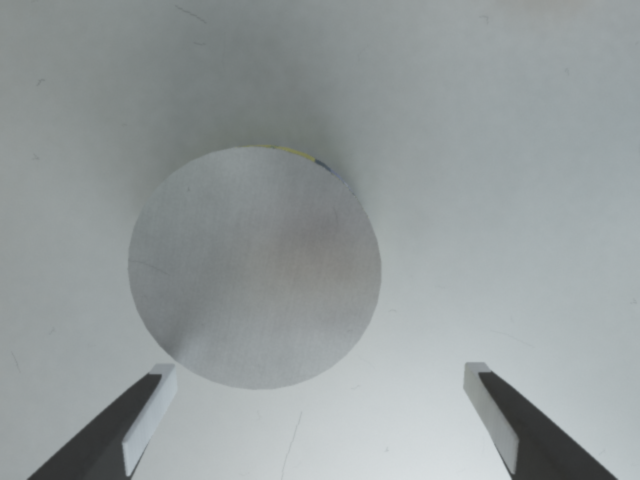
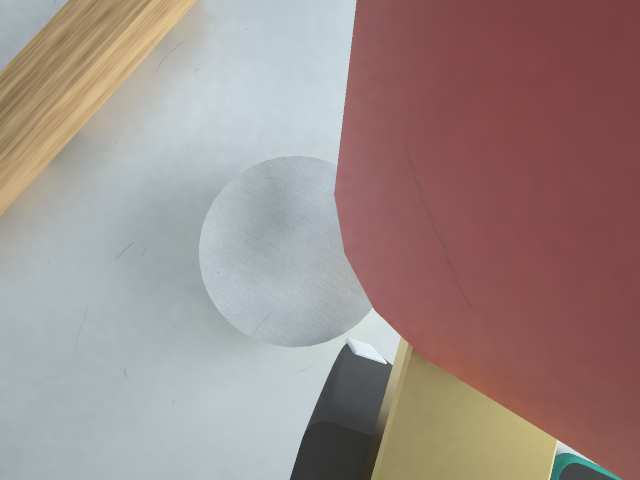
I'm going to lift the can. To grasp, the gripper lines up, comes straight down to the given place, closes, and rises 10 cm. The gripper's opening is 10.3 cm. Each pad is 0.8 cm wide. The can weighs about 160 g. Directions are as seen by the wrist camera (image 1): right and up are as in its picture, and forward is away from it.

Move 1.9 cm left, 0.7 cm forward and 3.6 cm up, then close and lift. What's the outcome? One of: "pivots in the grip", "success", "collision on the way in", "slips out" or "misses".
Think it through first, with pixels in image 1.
Open fingertips: (131, 274) and (406, 272)
Their height above the table: 1.8 cm
Way in: clear.
The fingers overlap it by 1.7 cm from their tips.
Width at the pads: 8.4 cm
Once gripped, the pads press on it head-on.
Weight: about 160 g
Center of mass: (261, 261), 0.4 cm horizontally from the middle of where it's gripped
The pads can hold that.
Answer: success

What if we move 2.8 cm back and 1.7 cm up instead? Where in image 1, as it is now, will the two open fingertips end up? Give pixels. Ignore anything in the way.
(146, 348) and (493, 346)

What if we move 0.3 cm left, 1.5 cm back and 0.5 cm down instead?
(152, 407) and (469, 405)
